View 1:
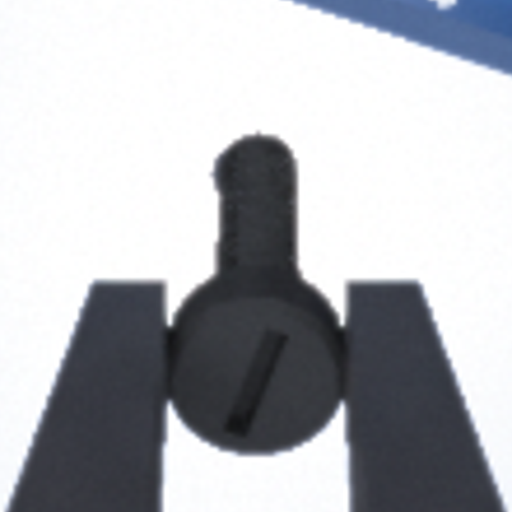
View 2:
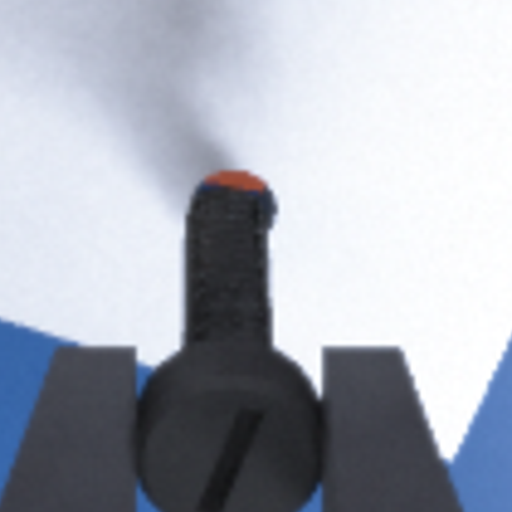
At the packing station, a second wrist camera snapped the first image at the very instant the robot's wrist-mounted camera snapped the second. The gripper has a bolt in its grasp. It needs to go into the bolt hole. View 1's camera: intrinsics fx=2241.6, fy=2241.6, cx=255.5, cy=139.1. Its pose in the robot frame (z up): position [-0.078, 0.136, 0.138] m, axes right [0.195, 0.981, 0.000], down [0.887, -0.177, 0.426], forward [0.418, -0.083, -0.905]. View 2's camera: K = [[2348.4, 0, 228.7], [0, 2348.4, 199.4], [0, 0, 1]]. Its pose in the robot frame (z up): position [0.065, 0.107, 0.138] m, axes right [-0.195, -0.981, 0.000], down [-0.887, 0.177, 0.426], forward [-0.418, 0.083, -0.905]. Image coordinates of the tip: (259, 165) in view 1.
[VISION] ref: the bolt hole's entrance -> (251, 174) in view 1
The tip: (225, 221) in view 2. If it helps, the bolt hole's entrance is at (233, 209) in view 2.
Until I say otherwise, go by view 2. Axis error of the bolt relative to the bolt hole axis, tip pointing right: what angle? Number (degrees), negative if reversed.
0
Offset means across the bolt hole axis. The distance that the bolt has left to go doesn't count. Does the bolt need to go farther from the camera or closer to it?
Closer to the camera, by 0.9 mm.
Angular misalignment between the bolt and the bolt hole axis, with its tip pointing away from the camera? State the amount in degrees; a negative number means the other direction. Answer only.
-1
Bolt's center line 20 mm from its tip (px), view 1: (257, 293)
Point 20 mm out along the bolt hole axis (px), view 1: (251, 307)
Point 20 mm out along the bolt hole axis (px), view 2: (233, 345)
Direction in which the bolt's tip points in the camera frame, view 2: [-0.01, -0.44, 0.90]
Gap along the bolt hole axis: 0.2 mm
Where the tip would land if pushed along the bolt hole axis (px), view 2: (225, 220)
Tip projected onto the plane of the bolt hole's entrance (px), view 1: (259, 164)
